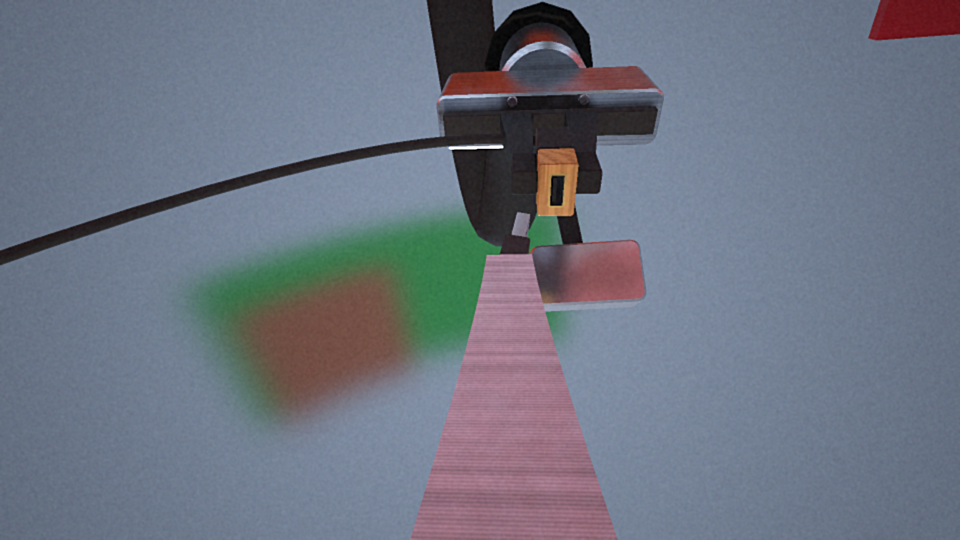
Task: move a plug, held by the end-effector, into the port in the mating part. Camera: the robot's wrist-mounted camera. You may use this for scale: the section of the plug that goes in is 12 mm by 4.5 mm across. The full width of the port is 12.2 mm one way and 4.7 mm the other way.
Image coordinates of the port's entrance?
[557, 190]
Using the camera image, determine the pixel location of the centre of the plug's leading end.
[522, 225]
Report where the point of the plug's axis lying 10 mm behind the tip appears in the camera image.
[517, 245]
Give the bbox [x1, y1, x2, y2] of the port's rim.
[549, 175, 564, 205]
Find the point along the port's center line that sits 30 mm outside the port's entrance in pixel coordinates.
[563, 237]
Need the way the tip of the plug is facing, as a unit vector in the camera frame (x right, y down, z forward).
[0.23, -0.75, 0.62]
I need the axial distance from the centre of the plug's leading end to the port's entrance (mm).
13.0 mm
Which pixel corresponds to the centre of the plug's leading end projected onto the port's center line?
[559, 209]
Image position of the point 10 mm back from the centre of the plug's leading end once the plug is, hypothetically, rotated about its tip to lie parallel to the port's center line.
[522, 241]
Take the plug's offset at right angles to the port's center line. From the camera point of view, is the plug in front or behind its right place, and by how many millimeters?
Behind, 5.1 mm
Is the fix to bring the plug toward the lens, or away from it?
Toward the lens, 5.1 mm.
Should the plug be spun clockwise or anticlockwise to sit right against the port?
anticlockwise
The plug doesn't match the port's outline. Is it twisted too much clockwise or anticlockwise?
clockwise
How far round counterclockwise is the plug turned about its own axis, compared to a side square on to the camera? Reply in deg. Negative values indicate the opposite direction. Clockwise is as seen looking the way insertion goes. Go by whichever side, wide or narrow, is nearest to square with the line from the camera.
6
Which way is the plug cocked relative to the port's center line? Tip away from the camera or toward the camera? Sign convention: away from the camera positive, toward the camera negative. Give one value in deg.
-10
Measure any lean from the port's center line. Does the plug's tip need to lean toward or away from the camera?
It needs to lean away from the camera.
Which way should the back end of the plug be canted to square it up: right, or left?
It should be canted right.
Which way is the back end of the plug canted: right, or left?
It's canted left.
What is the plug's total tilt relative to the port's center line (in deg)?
15°
